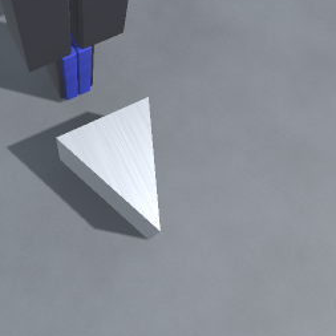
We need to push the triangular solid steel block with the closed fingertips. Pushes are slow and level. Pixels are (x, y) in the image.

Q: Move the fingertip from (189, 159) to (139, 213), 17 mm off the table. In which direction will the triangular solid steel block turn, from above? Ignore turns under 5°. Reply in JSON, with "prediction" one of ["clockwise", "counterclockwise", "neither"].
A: {"prediction": "clockwise"}
